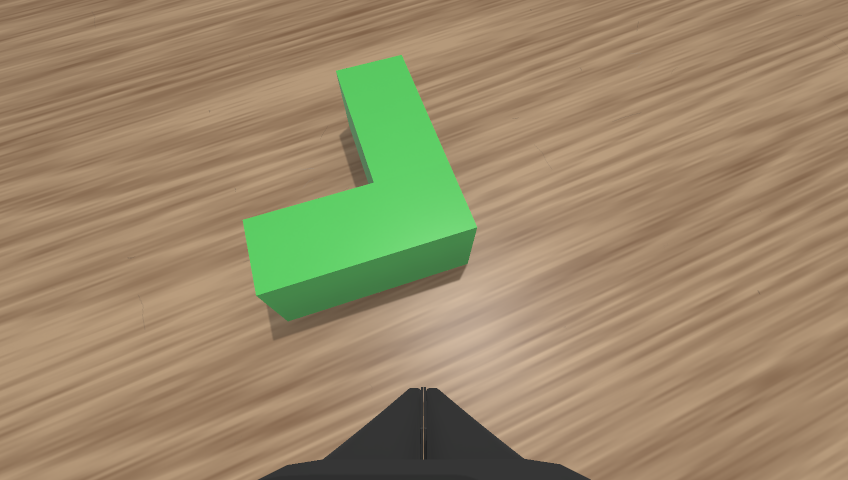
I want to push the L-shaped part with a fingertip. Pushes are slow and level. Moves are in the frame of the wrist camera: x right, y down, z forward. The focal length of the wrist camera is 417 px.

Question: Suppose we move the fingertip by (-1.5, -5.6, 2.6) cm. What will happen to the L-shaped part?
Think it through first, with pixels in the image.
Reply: The push goes from (423, 402) to (385, 233).
In the image, it goes mostly up.
The center of mass is at (377, 196). Projected to the push's height, it's at (379, 203).
The push's line passes through the center of mass.
Pushing up, through the center of mass, slides it with almost no turn.
Answer: It slides along with almost no turn.
